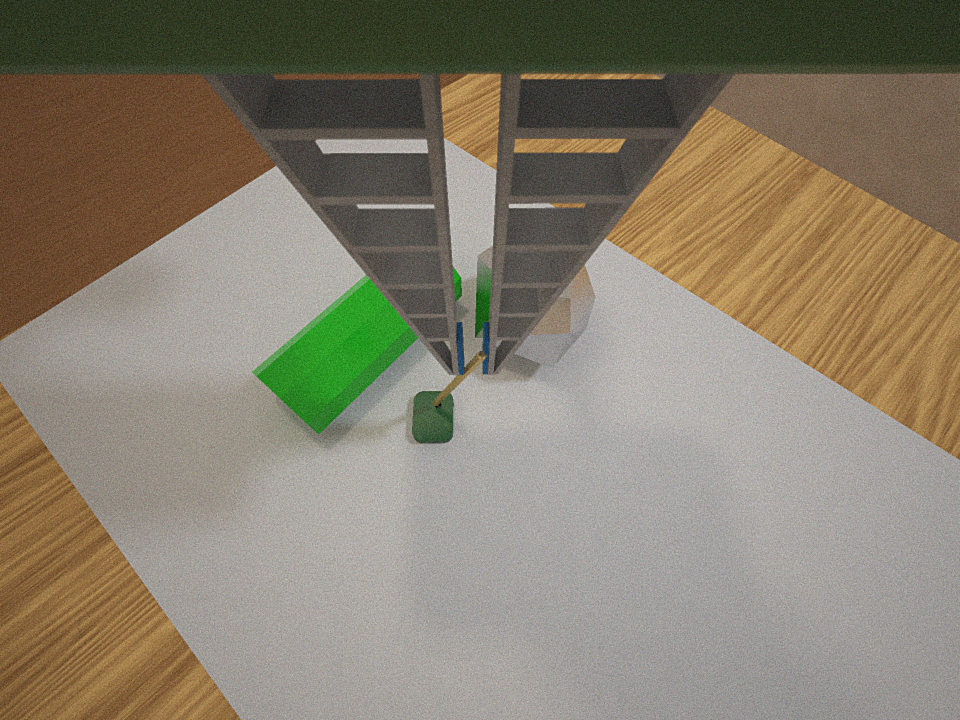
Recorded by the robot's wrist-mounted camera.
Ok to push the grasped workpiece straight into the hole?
No. Swing the grasped workpiece's rear end 14° left and 12° to the far side, pivoting on its bottom. Move the grasped workpiece 1 mm right and 1 mm to the far side. Then guide it straight in.
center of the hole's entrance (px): (438, 405)
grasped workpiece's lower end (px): (435, 403)
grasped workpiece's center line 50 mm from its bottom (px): (463, 374)
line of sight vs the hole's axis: 21°
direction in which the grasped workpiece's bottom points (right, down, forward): [-0.29, 0.30, 0.91]
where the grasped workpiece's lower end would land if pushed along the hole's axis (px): (436, 407)
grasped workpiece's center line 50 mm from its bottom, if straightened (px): (424, 353)
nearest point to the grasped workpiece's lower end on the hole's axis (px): (437, 401)
